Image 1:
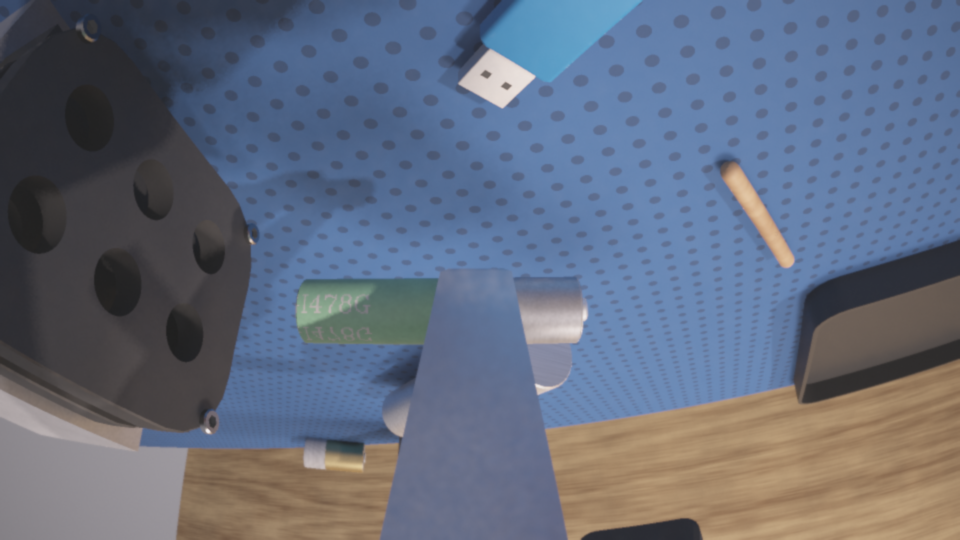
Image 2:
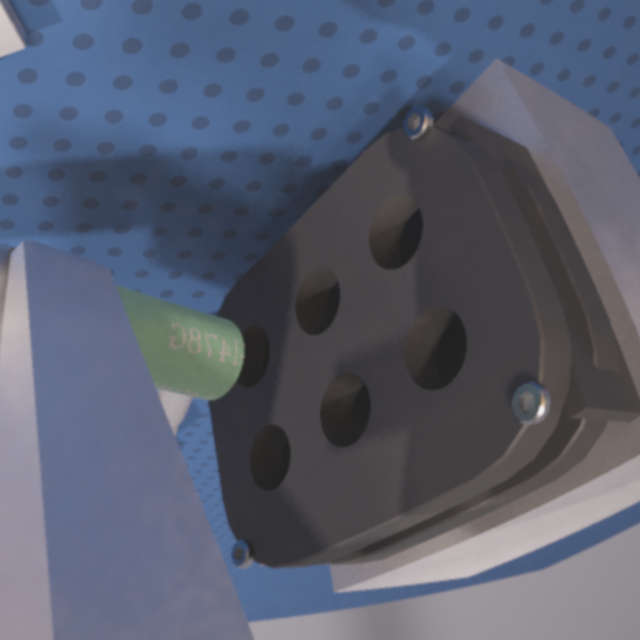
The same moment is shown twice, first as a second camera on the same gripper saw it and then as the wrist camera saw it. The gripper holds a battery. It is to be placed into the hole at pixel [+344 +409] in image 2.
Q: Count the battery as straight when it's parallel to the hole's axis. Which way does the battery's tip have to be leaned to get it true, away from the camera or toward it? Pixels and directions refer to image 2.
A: Toward
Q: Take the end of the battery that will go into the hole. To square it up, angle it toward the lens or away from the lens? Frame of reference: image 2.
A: Toward the lens
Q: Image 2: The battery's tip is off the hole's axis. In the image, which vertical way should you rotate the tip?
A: Up
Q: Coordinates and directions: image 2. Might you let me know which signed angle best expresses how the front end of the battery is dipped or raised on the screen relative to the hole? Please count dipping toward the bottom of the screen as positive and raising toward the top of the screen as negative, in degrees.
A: +5°
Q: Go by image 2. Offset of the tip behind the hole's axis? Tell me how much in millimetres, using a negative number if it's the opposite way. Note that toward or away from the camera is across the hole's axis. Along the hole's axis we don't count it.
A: -11.5
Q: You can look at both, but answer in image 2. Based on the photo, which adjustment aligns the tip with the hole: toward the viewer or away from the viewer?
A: Away
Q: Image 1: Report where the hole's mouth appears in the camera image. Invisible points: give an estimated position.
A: [118, 282]
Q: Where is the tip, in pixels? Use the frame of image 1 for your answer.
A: [305, 311]
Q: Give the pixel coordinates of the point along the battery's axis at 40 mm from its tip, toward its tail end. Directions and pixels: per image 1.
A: [552, 310]
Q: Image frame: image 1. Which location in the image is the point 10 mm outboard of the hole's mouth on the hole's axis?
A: [156, 277]
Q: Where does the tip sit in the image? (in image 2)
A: [216, 360]
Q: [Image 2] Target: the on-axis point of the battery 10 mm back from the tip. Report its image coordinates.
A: [155, 343]
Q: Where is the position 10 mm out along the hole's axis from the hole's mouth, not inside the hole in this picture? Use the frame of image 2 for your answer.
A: [298, 405]
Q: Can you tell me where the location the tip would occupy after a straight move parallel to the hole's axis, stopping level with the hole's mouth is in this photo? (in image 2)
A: [398, 384]
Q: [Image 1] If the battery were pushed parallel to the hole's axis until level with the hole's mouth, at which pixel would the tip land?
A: [157, 320]
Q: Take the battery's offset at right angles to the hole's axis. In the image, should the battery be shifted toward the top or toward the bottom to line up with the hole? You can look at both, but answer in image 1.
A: Toward the top
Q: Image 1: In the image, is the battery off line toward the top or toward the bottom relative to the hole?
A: Toward the bottom
